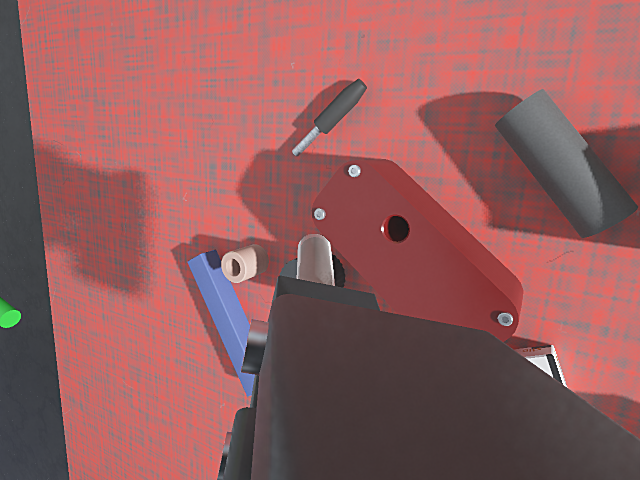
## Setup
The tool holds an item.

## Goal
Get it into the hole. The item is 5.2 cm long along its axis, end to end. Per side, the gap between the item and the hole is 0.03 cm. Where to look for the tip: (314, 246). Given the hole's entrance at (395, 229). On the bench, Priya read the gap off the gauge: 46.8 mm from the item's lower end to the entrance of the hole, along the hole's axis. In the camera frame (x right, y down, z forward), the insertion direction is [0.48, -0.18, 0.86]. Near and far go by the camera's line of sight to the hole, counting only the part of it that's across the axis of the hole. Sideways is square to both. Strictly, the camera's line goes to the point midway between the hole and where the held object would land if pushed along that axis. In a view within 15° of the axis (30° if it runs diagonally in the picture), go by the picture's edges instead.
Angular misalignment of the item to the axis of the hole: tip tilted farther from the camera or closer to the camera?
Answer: farther
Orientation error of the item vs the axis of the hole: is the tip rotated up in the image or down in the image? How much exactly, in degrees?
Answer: up, 28°
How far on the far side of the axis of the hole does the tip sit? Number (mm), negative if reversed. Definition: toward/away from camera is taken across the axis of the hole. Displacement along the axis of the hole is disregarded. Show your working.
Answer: Tip at (314, 246), hole at (395, 229)
Gap along the axis ≈ 46.8 mm
Pushed straight in, it lands at (377, 221)
Its miss has a component of 13.4 px farther from the camera
Scale that way ≈ 2.62 px/mm
Offset = 13.4 / 2.62 = 5.1 mm
So: +5.1
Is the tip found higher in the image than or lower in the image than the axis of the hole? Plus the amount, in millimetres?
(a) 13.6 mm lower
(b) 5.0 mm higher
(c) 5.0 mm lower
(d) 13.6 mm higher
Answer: b
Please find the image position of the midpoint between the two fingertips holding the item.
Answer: (312, 333)
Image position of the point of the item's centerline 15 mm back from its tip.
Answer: (315, 277)
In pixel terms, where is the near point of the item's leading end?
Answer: (326, 239)
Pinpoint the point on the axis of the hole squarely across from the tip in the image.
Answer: (337, 257)
